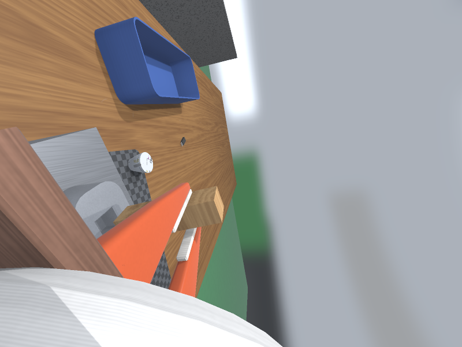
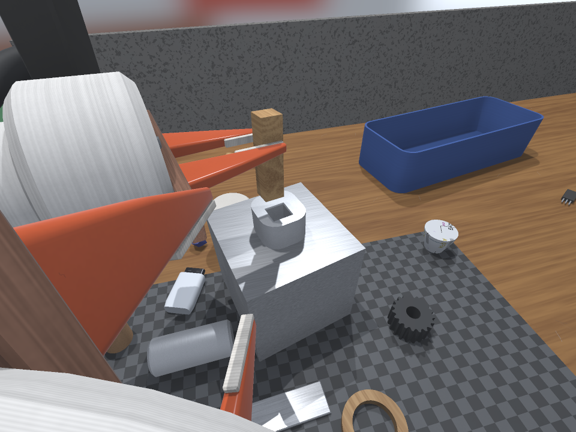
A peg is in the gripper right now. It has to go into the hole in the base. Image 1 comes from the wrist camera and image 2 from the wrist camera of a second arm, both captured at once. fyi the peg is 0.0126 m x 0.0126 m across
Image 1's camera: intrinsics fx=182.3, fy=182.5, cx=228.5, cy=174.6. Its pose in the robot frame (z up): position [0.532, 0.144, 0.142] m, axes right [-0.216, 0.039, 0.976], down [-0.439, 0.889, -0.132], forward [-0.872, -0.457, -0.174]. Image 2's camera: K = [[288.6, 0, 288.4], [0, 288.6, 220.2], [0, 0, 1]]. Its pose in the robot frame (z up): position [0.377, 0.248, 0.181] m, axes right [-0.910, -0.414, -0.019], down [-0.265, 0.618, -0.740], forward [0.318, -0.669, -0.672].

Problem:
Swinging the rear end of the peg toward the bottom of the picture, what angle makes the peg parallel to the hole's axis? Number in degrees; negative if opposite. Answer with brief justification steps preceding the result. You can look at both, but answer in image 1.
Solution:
Tip at (126, 223)
50 mm back along its center line: (218, 203)
If it were straight, that would be at (219, 213)
The difference has a component of 10.2 px toward the top of the picture
At about 2.14 px/mm, that's 10.2 / 2.14 = 4.8 mm
Its rear end leans asin(4.8 / 50) = 6° that way, so its tip points toward the bottom of the picture
Answer: 6
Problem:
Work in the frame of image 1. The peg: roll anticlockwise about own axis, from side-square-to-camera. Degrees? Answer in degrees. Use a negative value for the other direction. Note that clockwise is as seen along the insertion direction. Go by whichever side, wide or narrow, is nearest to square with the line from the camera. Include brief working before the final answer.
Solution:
Across its tip, its midline runs from (120, 213) to (132, 232)
Square to the camera, that would run from (125, 211) to (128, 235)
So it's rolled about 34° anticlockwise
Answer: 34
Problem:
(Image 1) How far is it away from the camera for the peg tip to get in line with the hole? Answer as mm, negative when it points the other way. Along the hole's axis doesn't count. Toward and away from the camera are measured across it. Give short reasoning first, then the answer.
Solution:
Image 1: tip at (126, 223), hole at (110, 223)
Image 2: tip at (270, 194), hole at (278, 211)
Let g be the gap along the axis, d the offset away from image 1's camera, and s the offset downward in image 1
s ≈ 0.7 mm
In image 1 it looks 7.1 mm out along the axis: 0.72 g + 0.69 d = 7.1
In image 2 it looks -4.6 mm across the axis (right is positive): 0.98 d - 0.21 s = -4.6
Solving: g = 14.2 mm, d = -4.5 mm
Answer: 4.5
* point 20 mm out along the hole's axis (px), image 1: (142, 220)
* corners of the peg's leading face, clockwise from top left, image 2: (257, 192), (274, 187), (284, 196), (265, 202)
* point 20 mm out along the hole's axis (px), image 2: (277, 187)
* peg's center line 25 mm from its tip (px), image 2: (268, 157)
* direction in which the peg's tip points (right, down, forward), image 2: [0.00, 0.80, 0.60]
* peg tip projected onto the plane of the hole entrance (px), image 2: (271, 211)
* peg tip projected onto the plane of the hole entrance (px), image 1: (103, 225)
